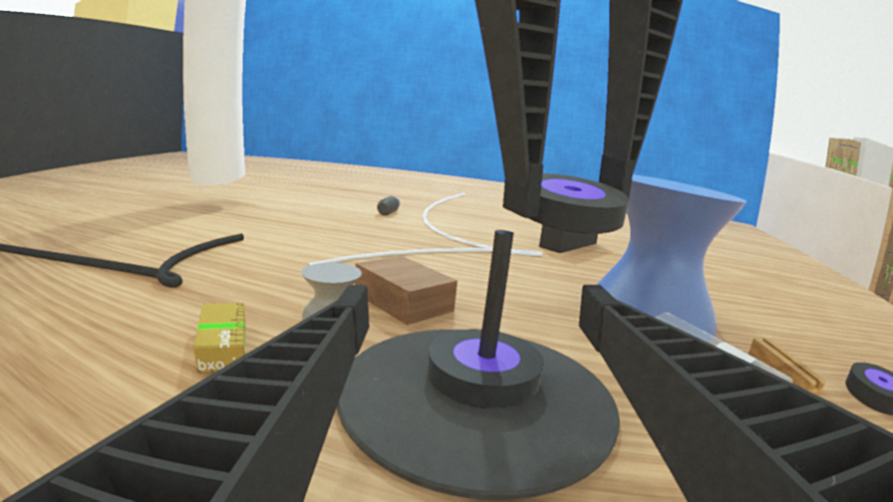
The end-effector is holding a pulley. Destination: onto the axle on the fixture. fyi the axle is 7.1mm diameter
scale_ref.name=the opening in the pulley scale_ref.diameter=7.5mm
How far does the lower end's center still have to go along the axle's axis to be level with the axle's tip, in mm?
6.3 mm

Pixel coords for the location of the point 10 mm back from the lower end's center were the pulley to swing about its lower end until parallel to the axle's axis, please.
(572, 189)

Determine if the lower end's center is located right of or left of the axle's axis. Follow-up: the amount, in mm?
Right, 23.5 mm

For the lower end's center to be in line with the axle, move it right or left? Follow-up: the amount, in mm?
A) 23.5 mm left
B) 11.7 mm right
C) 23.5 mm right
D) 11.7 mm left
A

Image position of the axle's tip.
(504, 231)

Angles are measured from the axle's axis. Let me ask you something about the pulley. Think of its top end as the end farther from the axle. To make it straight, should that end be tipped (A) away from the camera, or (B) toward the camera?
A

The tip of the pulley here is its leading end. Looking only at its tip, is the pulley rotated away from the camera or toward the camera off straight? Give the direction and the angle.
Away from the camera, 8°

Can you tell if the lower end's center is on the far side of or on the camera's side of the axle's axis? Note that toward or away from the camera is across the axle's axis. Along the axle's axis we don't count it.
Far side

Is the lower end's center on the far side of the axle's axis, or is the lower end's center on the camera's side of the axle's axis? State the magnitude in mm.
Far side, 24.3 mm

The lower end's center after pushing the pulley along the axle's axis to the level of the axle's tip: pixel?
(566, 228)

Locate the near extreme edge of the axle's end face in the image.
(503, 233)

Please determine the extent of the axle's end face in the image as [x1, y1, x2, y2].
[494, 229, 514, 234]

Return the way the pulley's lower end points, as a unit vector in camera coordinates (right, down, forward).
[-0.08, 0.91, 0.40]

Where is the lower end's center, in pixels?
(568, 213)

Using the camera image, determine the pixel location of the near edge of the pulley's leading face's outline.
(569, 232)

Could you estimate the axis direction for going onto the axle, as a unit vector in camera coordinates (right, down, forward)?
[-0.10, 0.96, 0.27]

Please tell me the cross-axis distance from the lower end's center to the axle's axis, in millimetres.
33.8 mm
